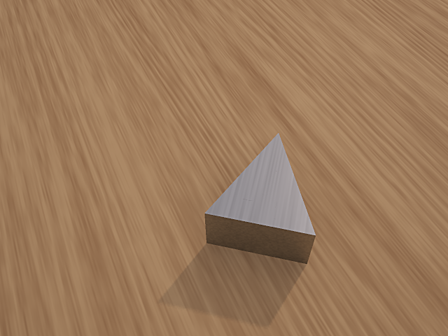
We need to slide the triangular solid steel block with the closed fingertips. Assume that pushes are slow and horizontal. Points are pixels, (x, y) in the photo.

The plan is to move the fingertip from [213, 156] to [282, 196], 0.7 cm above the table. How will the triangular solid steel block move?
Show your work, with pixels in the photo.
In the photo, it goes mostly right.
The center of mass is at [264, 206]. Projected to the push's height, it's at [263, 210].
The push's line passes above the center of mass.
Pushing right, above the center of mass, turns it clockwise.
Answer: It slides, and turns clockwise by about 55° (seen from above).
